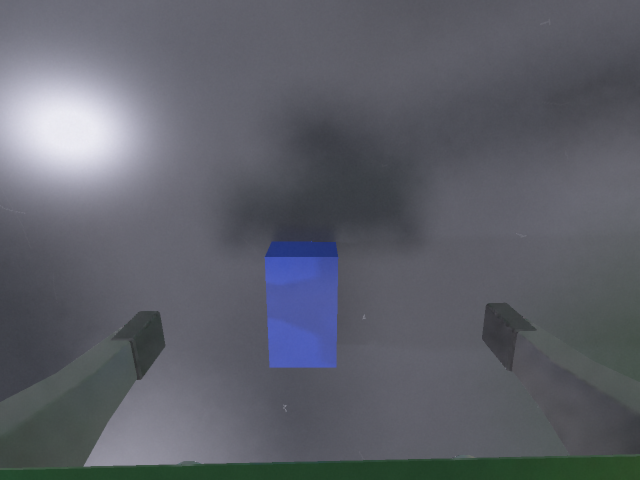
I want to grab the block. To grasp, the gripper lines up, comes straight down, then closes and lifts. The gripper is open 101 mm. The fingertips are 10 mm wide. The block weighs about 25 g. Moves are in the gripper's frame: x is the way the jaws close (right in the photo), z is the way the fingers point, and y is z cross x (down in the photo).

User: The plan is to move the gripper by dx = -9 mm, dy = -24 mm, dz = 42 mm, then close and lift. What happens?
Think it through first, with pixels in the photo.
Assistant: Open fingertips: [175, 223] and [421, 217]
Their height above the table: 6 mm
Way in: clear.
Between the pads: nothing. They close 5 mm to the side of it.
Answer: The fingers miss it, and close on air.
